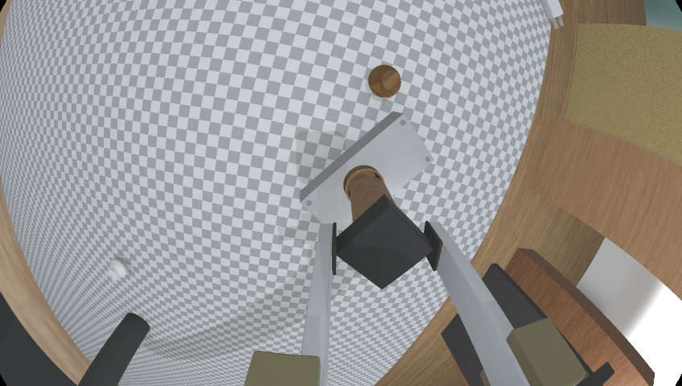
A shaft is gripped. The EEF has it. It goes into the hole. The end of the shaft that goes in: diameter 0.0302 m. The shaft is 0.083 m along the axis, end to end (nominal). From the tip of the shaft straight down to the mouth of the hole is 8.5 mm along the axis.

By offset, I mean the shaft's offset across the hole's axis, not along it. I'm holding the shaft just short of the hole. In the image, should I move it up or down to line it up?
up

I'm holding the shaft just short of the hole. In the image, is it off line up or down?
down

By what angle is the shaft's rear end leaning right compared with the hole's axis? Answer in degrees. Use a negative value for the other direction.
-10

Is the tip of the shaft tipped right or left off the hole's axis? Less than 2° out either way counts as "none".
right

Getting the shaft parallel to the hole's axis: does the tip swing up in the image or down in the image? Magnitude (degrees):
up, 3°

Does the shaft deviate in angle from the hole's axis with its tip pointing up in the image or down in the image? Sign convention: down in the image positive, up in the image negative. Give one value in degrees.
3

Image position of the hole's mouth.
(365, 188)

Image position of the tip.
(368, 193)

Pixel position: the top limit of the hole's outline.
(366, 170)

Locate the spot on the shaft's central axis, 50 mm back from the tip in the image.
(377, 222)

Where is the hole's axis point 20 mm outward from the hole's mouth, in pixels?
(372, 197)

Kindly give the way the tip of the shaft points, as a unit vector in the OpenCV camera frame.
[0.00, -0.35, 0.94]

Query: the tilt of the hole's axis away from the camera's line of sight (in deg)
27°

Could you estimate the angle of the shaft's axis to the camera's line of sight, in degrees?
22°

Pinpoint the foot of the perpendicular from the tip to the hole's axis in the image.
(368, 191)

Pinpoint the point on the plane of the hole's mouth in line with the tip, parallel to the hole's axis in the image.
(366, 189)

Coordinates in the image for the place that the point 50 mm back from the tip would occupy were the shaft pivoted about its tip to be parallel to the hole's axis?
(390, 225)
